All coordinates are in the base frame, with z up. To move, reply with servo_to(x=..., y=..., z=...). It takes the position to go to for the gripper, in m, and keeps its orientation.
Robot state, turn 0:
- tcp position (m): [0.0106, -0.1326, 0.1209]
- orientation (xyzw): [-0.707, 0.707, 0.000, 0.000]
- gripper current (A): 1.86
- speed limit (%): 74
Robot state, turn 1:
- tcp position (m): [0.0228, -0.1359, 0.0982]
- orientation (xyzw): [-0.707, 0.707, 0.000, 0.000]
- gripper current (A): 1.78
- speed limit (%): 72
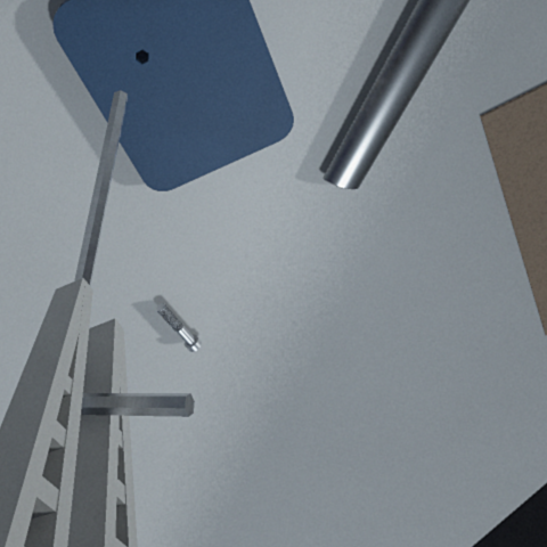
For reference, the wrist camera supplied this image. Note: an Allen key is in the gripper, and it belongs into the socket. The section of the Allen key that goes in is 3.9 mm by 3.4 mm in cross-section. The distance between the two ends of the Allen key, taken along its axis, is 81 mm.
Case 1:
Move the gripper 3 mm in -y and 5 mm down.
servo_to(x=0.0228, y=-0.1389, z=0.0932)
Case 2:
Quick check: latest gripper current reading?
1.78 A
